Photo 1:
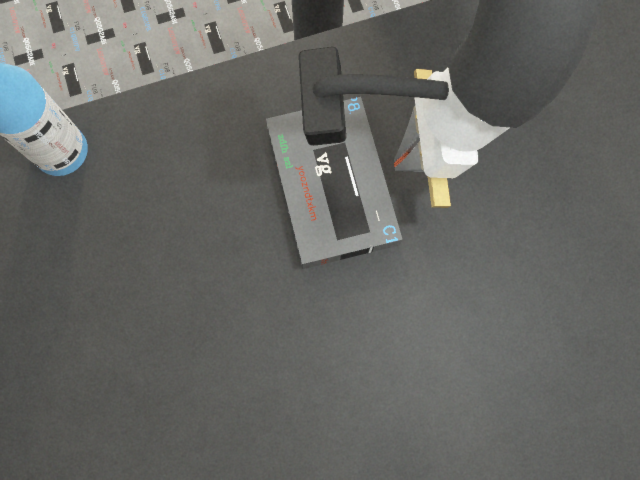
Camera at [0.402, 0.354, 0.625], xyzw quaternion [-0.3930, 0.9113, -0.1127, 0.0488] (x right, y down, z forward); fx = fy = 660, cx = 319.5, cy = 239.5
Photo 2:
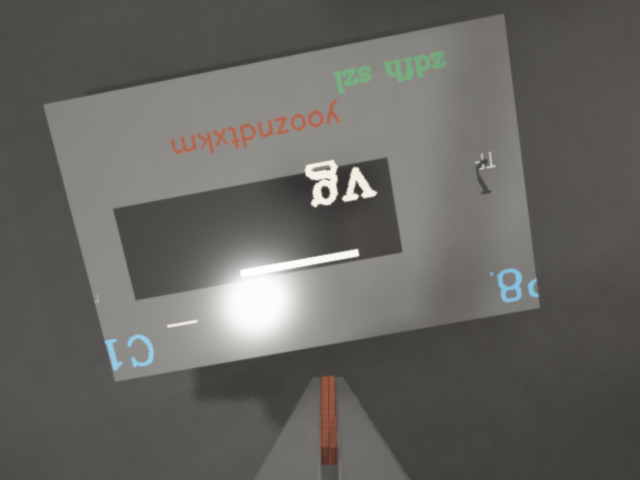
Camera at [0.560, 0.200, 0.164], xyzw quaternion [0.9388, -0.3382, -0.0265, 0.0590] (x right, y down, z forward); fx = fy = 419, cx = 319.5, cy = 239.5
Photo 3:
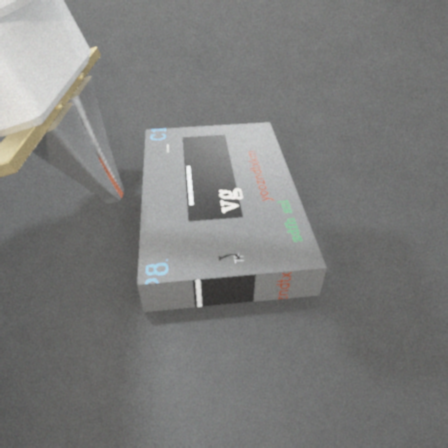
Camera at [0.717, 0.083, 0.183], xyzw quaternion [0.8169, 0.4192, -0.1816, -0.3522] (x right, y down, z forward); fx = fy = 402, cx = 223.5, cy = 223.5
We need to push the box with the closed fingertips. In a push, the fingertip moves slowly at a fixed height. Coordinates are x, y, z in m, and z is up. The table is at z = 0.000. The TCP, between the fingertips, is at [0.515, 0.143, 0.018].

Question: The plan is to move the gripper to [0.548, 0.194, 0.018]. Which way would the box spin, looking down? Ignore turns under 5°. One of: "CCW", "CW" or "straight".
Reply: straight

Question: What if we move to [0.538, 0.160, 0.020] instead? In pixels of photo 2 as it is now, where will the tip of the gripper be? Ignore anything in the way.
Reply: [349, 311]

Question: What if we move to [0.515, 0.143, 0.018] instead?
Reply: [329, 383]

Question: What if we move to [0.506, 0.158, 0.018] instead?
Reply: [283, 368]

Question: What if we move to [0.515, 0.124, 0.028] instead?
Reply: [362, 436]
